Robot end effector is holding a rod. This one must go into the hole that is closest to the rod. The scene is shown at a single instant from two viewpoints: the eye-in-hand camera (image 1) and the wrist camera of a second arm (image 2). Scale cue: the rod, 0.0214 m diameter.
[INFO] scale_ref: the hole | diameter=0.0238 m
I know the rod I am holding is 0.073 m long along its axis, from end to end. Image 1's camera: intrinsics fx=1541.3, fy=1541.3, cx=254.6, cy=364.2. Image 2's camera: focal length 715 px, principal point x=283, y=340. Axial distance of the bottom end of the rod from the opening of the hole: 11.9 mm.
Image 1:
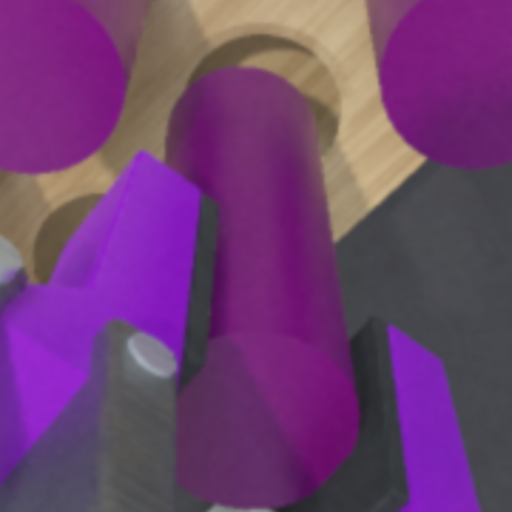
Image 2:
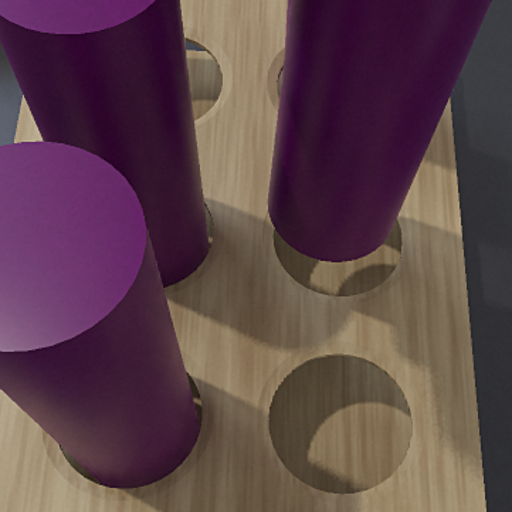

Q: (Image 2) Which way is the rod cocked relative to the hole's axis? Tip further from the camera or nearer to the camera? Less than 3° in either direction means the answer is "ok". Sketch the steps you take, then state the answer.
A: Tip at x=331, y=204
30 mm back along its center line: x=367, y=75
If it were straight, that would be at x=355, y=75
The difference has a component of 2.2 px further from the camera
At about 6.18 px/mm, that's 2.2 / 6.18 = 0.4 mm
Its tail end leans asin(0.4 / 30) = 1° that way, so its tip points nearer to the camera
=> ok

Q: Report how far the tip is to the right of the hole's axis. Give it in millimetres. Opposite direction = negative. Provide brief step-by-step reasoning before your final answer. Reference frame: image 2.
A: Tip at x=331, y=204, hole at x=338, y=235
Gap along the axis ≈ 11.9 mm
Pushed straight in, it lands at x=325, y=241
Its miss has a component of 11.9 px to the left
Scale that way ≈ 5.51 px/mm
Offset = 11.9 / 5.51 = 2.2 mm
=> -2.2

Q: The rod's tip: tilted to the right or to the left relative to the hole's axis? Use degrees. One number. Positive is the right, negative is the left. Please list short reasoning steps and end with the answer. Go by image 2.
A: Tip at x=331, y=204
30 mm back along its center line: x=367, y=75
If it were straight, that would be at x=355, y=75
The difference has a component of 11.2 px to the right
At about 7.89 px/mm, that's 11.2 / 7.89 = 1.4 mm
Its tail end leans asin(1.4 / 30) = 3° that way, so its tip points to the left
=> -3

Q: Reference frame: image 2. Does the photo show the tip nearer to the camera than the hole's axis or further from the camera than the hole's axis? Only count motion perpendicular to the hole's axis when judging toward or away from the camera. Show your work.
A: Image 2: tip at x=331, y=204, hole at x=338, y=235
Image 1: tip at x=241, y=138, hole at x=261, y=114
Let g be the gap along the axis, d the offset away from image 2's camera, and s the offset to the right in image 2
s ≈ -2.2 mm
In image 2 it looks 4.6 mm out along the axis: 0.51 g + 0.86 d + 0.01 s = 4.6
In image 1 it looks 3.5 mm out along the axis: 0.34 g - 0.57 d + 0.75 s = 3.5
Solving: g = 12.1 mm, d = -1.8 mm
=> Nearer

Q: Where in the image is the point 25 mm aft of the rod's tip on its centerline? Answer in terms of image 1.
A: x=244, y=215

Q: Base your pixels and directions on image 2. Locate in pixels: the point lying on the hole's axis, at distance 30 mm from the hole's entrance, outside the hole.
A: x=361, y=128

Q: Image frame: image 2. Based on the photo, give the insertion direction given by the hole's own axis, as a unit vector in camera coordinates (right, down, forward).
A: [-0.04, 0.37, 0.93]

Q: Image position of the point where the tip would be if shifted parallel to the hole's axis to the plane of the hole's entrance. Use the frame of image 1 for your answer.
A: x=243, y=109
